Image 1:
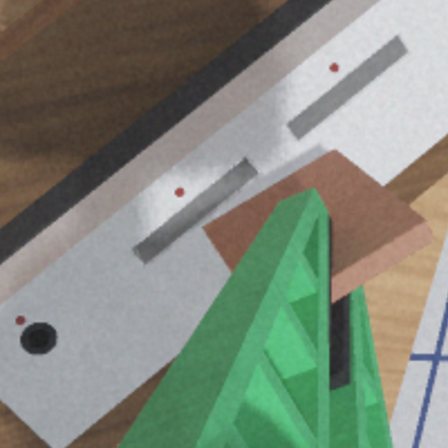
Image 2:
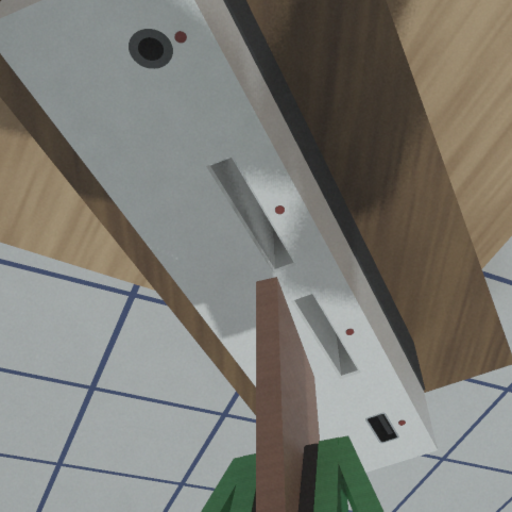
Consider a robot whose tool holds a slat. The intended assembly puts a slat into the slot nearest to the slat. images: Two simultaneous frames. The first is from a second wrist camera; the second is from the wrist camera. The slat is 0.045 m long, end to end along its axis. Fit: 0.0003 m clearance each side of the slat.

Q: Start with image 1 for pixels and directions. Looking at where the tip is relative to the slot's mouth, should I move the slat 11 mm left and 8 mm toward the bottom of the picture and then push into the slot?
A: Not yet. Twist the slat 9° counterclockwise, as seen from its back end. Then make that move, and push it straight in.
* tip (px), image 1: (273, 195)
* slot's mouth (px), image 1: (196, 211)
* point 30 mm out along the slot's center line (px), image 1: (231, 261)
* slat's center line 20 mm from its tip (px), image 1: (304, 228)
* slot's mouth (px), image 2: (254, 218)
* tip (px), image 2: (287, 331)
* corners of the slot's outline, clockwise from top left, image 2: (209, 167), (231, 158), (294, 264), (274, 271)
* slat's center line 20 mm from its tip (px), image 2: (291, 421)
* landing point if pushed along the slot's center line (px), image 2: (283, 263)
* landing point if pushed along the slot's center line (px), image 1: (247, 167)
